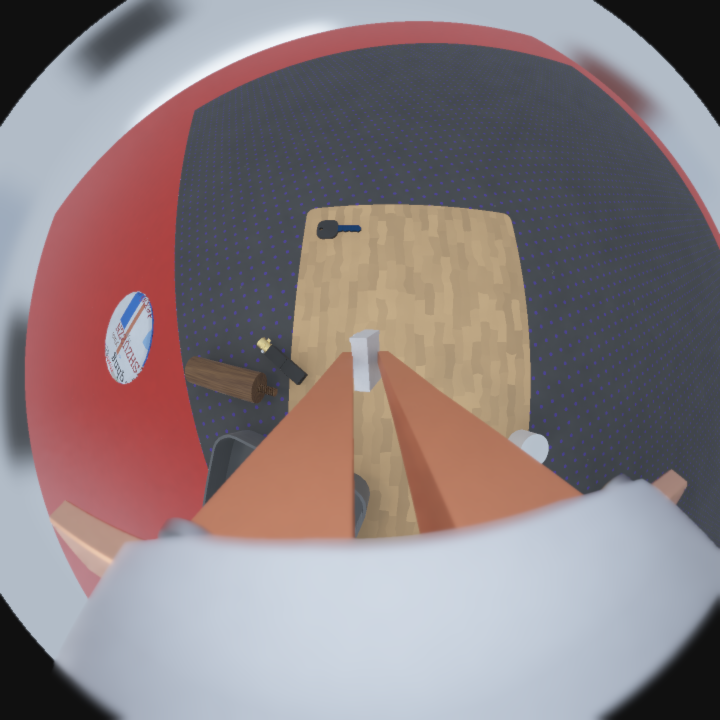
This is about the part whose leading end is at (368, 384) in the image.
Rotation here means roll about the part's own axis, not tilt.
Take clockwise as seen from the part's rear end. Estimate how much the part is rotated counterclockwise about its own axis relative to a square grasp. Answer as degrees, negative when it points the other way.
-22
